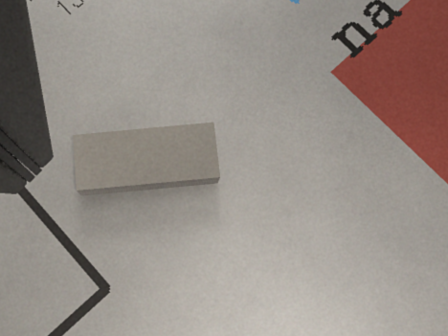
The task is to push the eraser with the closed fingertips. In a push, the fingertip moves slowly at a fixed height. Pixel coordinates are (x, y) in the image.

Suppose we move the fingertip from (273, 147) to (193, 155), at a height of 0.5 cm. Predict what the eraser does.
It slides along with almost no turn.
